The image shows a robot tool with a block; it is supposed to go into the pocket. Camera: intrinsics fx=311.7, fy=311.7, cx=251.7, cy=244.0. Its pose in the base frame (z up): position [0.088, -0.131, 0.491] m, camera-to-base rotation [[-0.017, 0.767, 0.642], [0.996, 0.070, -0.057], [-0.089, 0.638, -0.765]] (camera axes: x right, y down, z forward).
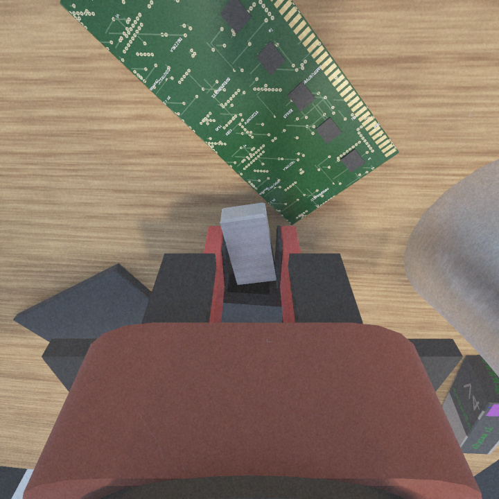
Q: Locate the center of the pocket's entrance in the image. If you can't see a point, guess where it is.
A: [248, 283]
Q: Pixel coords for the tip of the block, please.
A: [257, 276]
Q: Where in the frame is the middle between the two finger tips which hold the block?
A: [252, 245]
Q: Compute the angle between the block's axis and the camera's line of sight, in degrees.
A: 46 degrees
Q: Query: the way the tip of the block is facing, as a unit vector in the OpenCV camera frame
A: [0.17, 0.77, 0.62]
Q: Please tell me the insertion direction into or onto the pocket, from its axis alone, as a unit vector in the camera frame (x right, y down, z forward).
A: [0.00, 0.77, 0.64]
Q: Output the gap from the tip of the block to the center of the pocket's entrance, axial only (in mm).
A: 4.5 mm
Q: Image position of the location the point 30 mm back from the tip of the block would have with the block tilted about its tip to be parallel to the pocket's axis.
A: [257, 218]
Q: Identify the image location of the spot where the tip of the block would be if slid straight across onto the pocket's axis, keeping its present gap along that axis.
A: [248, 276]
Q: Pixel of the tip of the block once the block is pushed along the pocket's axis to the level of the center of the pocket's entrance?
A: [257, 283]
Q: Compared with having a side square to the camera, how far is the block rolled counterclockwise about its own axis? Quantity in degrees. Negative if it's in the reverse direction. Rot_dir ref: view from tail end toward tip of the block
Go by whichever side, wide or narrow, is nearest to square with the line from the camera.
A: -8
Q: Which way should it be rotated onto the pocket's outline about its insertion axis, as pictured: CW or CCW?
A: CW
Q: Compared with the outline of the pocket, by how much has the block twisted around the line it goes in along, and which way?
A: Anticlockwise, 5°.
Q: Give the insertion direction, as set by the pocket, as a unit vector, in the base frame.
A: [1.00, 0.02, 0.00]
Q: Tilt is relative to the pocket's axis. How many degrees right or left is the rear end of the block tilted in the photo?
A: 10° left.
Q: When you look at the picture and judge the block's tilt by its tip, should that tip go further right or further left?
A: The tip should go further left.
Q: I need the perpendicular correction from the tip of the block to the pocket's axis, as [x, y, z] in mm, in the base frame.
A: [0.1, -3.5, 0.2]
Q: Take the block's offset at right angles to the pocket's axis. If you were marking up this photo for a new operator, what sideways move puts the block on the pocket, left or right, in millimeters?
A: Left, 3.5 mm
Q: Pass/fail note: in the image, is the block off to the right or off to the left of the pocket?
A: Off to the right
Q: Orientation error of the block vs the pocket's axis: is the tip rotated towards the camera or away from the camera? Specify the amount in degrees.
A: Towards, 1 degree
